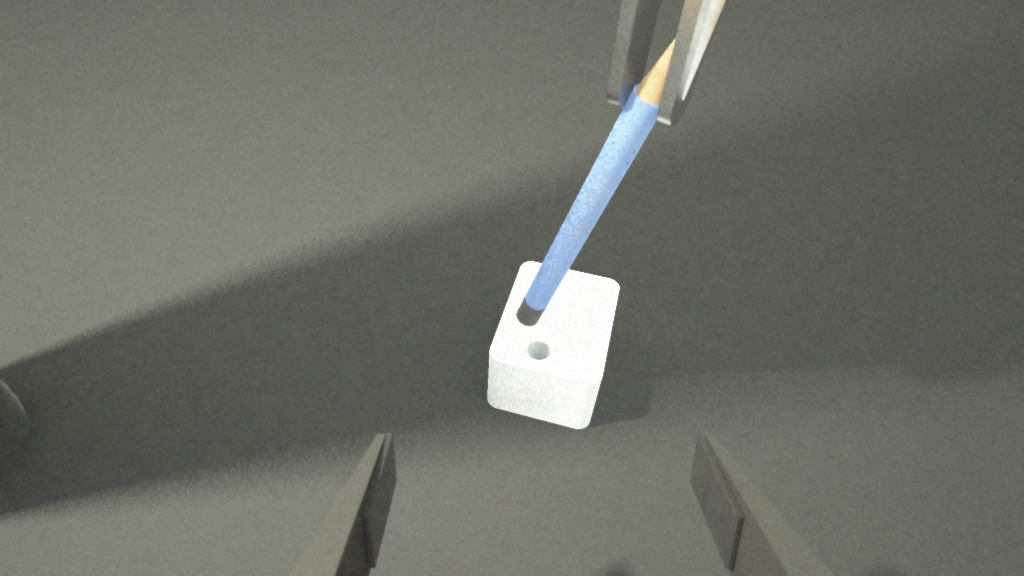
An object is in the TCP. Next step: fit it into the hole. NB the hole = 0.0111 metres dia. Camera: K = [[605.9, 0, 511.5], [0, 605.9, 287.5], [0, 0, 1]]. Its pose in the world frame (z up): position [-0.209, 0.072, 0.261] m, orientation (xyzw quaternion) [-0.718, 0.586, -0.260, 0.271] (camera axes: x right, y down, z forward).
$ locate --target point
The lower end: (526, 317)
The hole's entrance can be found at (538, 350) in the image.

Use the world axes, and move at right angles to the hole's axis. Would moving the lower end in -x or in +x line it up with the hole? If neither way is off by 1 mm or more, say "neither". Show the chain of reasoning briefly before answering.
Move right ≈ 7.3 mm, along [0.06, -1.00, 0.00]
Move away from the camera ≈ -2.2 mm, along [1.00, 0.06, 0.00]
x: 7.3 × 0.06 + -2.2 × 1.0 = -1.8 mm
=> -x

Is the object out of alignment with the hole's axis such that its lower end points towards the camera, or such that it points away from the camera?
away

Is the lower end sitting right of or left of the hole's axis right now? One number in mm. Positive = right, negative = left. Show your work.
Lower end at (526, 317), hole at (538, 350)
Gap along the axis ≈ 19.4 mm
Pushed straight in, it lands at (523, 344)
Its miss has a component of 15.5 px left
Scale that way ≈ 2.13 px/mm
Offset = 15.5 / 2.13 = 7.3 mm
=> -7.3

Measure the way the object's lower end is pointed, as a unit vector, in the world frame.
[0.09, 0.24, -0.97]

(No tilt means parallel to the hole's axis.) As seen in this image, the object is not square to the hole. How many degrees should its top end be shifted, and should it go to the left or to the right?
14 degrees, to the left

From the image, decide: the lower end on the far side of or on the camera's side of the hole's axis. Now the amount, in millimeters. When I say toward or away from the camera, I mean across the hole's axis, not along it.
2.2 mm to the far side

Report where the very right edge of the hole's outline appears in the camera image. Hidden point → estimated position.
(550, 351)

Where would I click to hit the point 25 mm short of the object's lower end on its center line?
(544, 285)

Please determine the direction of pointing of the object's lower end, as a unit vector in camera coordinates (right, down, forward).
[-0.27, 0.57, 0.78]

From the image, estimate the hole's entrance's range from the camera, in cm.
28.5 cm

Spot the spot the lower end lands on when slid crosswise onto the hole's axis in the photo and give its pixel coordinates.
(542, 323)
